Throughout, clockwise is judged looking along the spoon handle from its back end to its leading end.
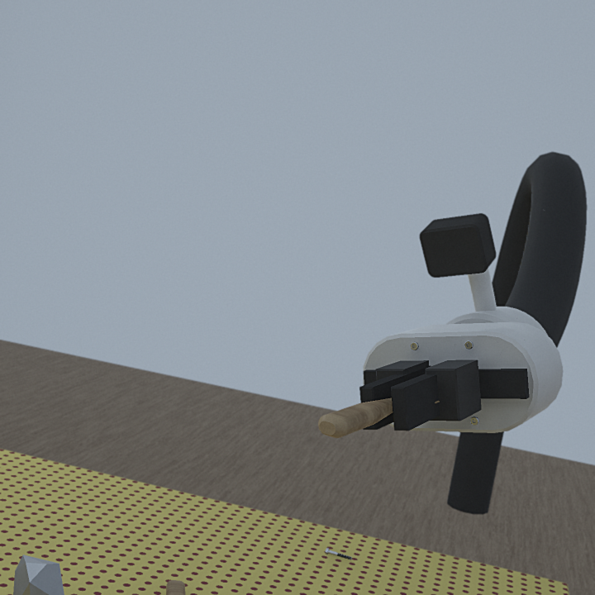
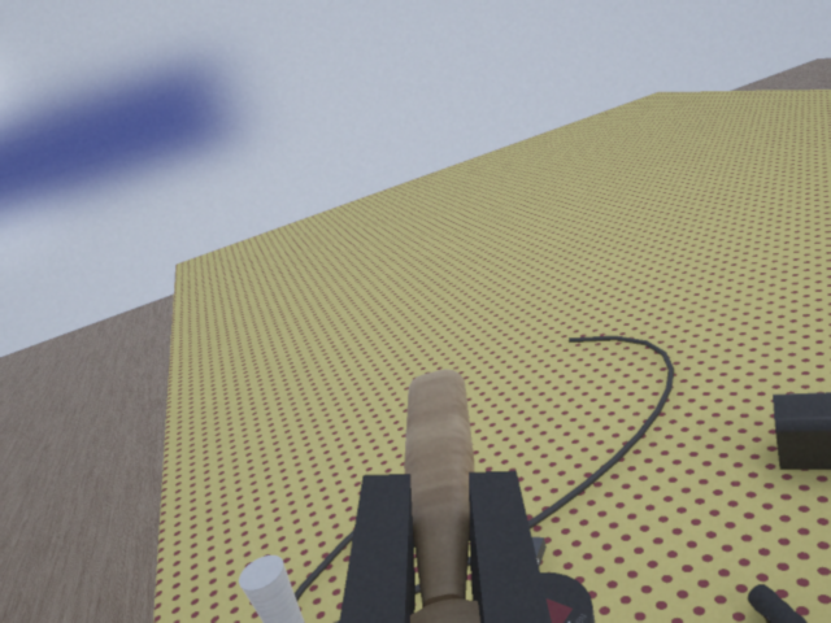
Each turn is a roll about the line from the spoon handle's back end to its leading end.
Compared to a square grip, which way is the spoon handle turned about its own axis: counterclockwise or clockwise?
Counterclockwise
